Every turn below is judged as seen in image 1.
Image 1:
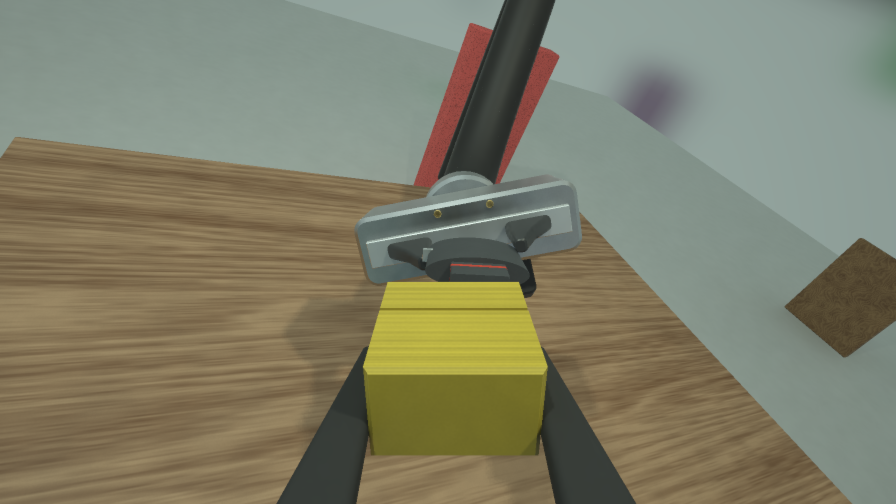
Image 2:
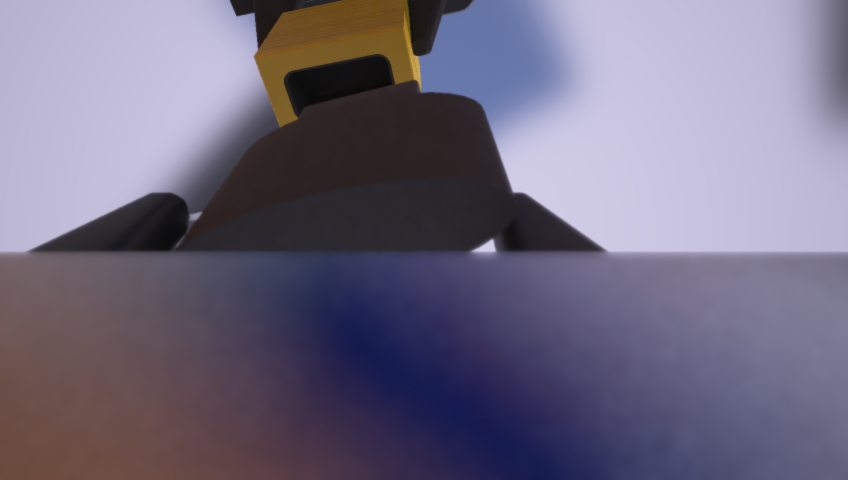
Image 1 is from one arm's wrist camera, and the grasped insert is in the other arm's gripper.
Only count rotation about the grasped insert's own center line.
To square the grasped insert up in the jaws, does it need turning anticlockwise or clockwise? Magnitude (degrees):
14 degrees anticlockwise
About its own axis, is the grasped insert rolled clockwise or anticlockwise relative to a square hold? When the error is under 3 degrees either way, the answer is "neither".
Clockwise
